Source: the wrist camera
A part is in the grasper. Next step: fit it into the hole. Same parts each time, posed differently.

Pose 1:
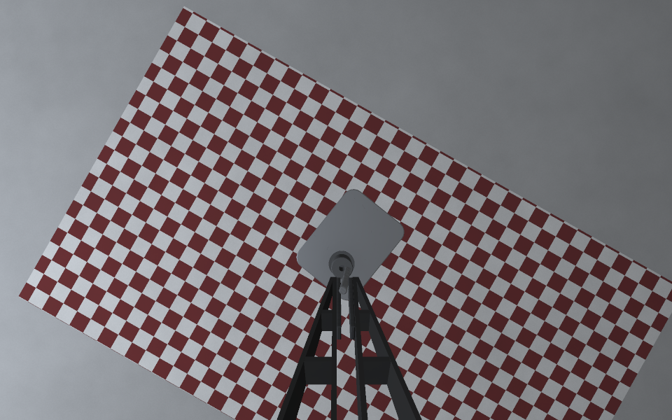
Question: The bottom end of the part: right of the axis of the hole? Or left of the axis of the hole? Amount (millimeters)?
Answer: Right, 3.7 mm

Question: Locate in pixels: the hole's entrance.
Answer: (342, 268)

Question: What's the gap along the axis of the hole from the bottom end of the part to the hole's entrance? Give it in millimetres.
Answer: Can't tell exactly when looking along the axis: about 0 to 7 mm. A look from the side would settle it.

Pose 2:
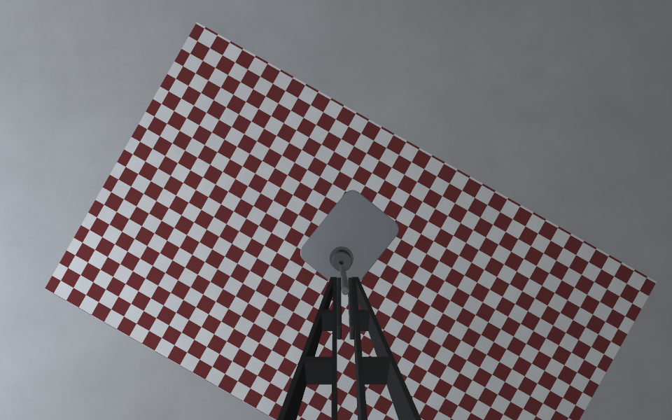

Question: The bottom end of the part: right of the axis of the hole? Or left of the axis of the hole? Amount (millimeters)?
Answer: 0.0 mm

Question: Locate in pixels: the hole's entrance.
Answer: (341, 261)

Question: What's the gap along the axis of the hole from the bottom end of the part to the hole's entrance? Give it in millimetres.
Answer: Can't tell exactly when looking along the axis: about 4 to 29 mm. A look from the side would settle it.

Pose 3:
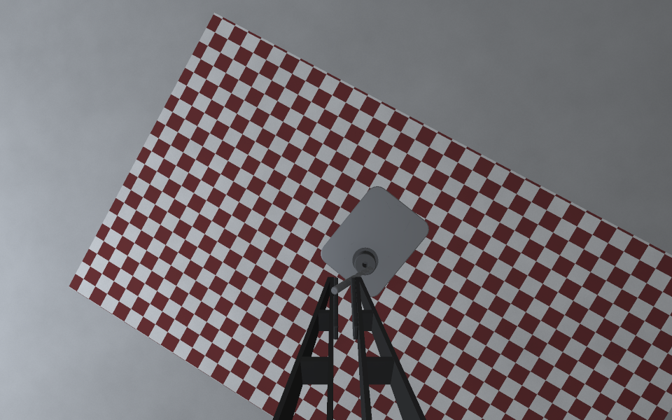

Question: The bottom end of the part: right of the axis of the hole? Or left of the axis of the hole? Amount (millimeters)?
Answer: Right, 3.5 mm

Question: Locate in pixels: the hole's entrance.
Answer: (365, 264)

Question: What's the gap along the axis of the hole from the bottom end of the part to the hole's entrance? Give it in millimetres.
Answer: Can't tell exactly when looking along the axis: about 0 to 11 mm. A look from the side would settle it.

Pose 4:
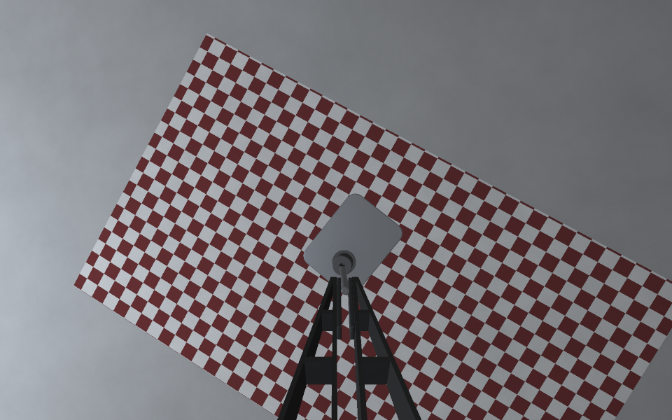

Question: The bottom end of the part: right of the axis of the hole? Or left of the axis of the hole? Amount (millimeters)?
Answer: Right, 2.2 mm

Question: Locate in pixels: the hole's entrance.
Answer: (342, 265)

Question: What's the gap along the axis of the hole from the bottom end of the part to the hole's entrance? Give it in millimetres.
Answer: Can't tell exactly when looking along the axis: about 4 to 29 mm. A look from the side would settle it.

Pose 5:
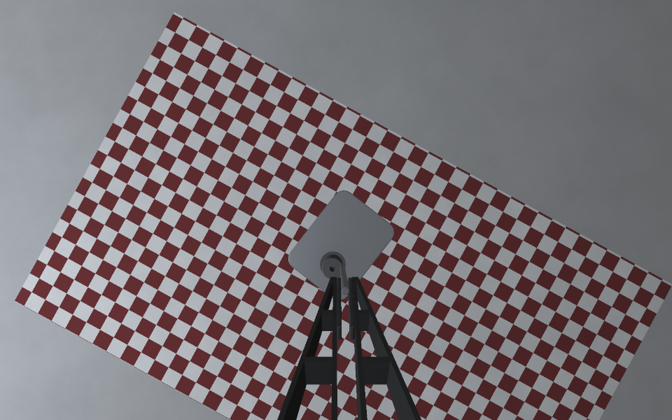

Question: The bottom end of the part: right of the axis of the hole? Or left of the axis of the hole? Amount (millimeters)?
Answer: Right, 6.4 mm

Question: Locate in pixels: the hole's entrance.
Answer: (332, 268)

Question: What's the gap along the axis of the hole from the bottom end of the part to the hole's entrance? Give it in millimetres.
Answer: Can't tell exactly when looking along the axis: about 0 to 10 mm. A look from the side would settle it.

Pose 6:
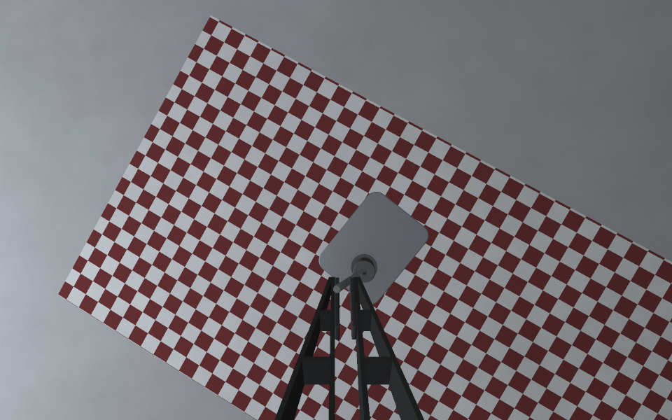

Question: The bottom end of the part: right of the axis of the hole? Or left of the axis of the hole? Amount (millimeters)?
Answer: Left, 0.8 mm

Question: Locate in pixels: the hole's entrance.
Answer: (364, 271)

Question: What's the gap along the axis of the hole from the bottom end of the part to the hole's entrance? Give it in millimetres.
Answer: Can't tell exactly when looking along the axis: about 0 to 6 mm. A look from the side would settle it.

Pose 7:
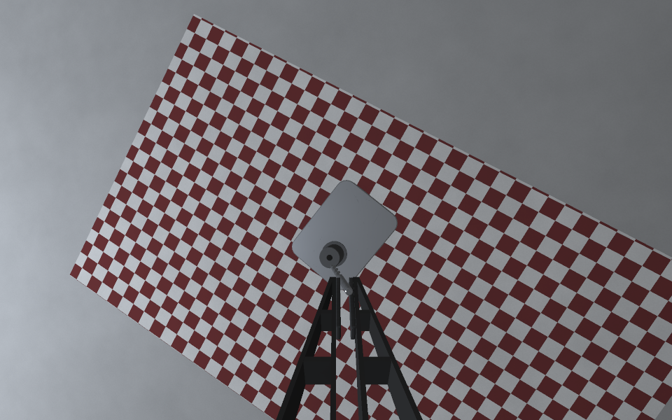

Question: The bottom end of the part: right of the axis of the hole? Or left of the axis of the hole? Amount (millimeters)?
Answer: Right, 3.6 mm

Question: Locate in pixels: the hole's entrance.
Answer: (329, 257)

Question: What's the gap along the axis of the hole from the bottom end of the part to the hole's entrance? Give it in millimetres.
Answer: Can't tell exactly when looking along the axis: about 0 to 11 mm. A look from the side would settle it.

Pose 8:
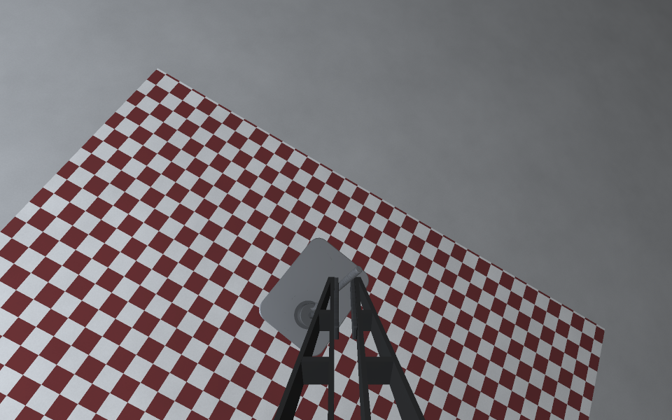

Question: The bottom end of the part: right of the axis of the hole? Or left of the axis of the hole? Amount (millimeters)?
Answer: Right, 0.2 mm

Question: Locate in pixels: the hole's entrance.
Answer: (311, 315)

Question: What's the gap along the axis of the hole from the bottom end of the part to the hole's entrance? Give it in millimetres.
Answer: Can't tell exactly when looking along the axis: about 0 to 9 mm. A look from the side would settle it.
